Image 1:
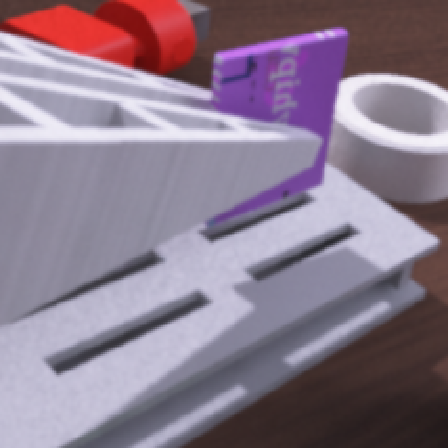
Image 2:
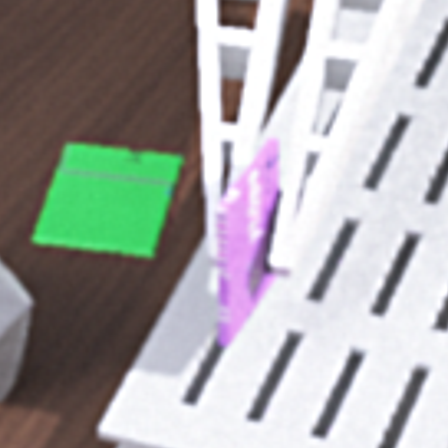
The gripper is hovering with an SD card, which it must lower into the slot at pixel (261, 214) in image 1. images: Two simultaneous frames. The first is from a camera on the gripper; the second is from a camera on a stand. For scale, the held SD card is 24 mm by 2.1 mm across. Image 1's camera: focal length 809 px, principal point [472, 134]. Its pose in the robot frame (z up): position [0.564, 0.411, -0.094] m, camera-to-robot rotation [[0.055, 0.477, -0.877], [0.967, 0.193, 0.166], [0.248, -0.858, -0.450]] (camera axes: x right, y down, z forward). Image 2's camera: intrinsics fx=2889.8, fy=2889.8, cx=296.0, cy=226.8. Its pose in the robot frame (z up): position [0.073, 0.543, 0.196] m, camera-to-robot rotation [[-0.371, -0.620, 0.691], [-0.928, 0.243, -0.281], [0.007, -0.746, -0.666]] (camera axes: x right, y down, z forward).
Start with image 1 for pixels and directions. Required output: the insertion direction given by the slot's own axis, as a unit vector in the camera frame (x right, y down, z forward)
[-0.25, 0.86, 0.45]
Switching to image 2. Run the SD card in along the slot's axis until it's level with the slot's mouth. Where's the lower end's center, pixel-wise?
[251, 344]
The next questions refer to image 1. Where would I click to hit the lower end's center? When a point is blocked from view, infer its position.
[264, 202]
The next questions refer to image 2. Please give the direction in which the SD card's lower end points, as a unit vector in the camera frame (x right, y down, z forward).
[0.00, 0.79, 0.61]
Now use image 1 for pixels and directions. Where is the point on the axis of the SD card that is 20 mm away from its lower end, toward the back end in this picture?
[277, 107]
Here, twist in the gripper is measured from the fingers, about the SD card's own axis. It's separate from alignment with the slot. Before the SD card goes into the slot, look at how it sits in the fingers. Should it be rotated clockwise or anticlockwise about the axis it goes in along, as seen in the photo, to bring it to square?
It should be rotated anticlockwise.
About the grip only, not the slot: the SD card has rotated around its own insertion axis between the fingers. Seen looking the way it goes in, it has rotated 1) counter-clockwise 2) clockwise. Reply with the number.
2
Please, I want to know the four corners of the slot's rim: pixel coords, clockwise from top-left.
[198, 231], [304, 190], [316, 199], [211, 241]
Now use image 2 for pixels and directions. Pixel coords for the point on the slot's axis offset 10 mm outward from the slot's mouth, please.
[273, 336]
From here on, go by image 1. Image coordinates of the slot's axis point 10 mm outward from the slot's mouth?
[268, 171]
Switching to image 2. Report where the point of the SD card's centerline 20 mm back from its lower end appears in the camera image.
[249, 224]
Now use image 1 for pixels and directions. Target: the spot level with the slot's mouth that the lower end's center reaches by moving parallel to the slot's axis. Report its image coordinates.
[257, 244]
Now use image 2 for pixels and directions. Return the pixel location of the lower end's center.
[250, 308]
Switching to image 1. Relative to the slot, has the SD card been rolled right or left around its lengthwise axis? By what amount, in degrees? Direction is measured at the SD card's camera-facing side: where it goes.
4 degrees left
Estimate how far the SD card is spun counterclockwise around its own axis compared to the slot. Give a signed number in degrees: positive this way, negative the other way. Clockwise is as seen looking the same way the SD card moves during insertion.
-4
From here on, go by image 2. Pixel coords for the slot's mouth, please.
[273, 375]
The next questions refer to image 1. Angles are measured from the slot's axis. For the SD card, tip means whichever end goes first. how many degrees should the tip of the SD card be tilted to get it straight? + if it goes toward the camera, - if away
+4°
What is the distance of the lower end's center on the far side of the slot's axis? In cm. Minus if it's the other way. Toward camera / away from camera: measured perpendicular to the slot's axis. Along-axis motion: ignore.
-0.9
